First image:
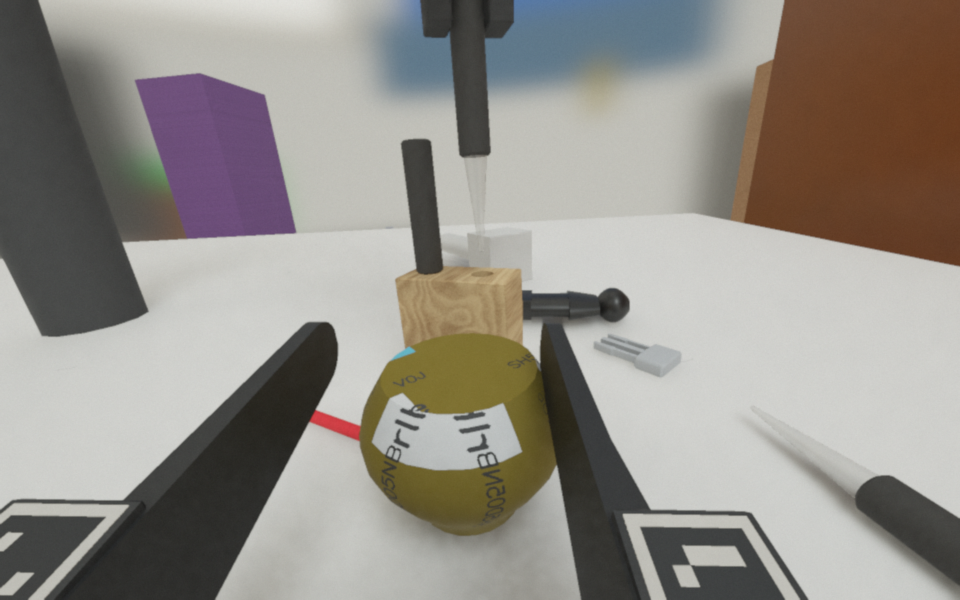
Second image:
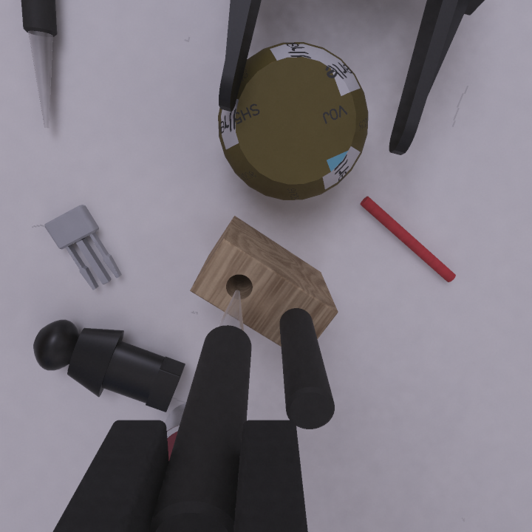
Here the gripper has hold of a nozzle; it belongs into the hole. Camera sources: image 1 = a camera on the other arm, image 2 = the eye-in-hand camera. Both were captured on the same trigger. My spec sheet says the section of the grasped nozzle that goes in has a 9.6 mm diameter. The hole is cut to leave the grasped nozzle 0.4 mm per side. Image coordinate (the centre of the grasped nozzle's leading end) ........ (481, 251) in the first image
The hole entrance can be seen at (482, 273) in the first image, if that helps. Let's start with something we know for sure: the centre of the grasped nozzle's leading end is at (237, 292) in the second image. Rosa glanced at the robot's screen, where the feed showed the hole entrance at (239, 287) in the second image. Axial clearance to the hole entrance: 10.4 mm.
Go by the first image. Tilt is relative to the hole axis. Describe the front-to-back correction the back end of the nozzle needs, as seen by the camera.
Leaning toward the camera

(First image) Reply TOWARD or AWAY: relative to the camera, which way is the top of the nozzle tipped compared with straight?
AWAY

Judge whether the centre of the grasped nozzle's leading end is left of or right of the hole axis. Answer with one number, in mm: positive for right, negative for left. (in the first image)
0

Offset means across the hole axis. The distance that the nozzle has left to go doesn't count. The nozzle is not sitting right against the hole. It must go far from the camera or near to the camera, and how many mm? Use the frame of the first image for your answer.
Far from the camera, by 1 mm.

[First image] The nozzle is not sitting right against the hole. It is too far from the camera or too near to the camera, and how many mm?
Too near to the camera, by 1 mm.
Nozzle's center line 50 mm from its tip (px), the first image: (473, 127)
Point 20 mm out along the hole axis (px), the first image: (479, 229)
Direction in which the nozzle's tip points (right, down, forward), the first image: [0.07, 0.95, 0.29]
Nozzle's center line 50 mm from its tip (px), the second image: (224, 366)
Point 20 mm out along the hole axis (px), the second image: (235, 305)
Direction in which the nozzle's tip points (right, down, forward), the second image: [0.00, -0.31, 0.95]
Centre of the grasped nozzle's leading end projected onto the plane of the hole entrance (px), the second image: (239, 283)
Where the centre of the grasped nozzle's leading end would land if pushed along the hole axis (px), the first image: (482, 274)
